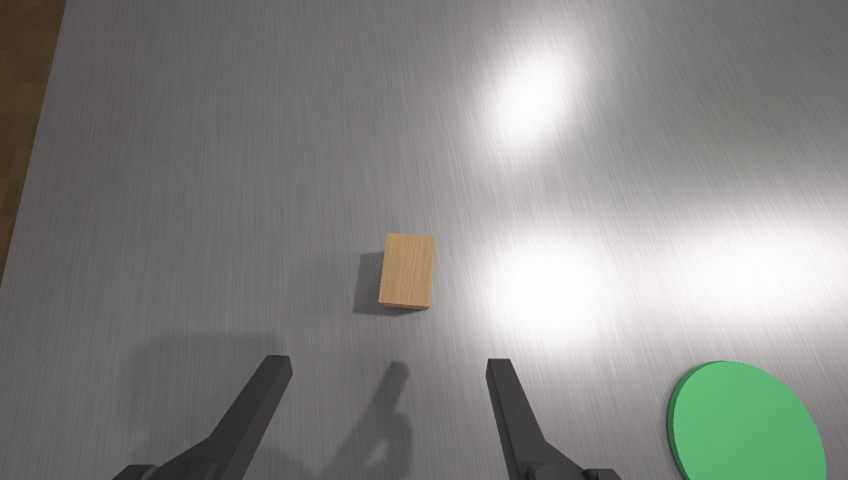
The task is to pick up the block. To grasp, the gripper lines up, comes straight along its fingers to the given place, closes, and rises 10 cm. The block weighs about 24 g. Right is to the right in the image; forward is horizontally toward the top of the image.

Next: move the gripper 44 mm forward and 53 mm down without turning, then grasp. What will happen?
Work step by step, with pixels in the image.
Open fingertips: [338, 269] and [461, 272]
Their height above the table: 26 mm
Way in: clear.
The fingers overlap it by 24 mm from their tips.
Width at the pads: 26 mm
Once gripped, the pads press on it head-on.
Weight: about 24 g
Center of mass: [408, 274]
The pads can hold that.
Answer: It's held firmly, and lifts cleanly.
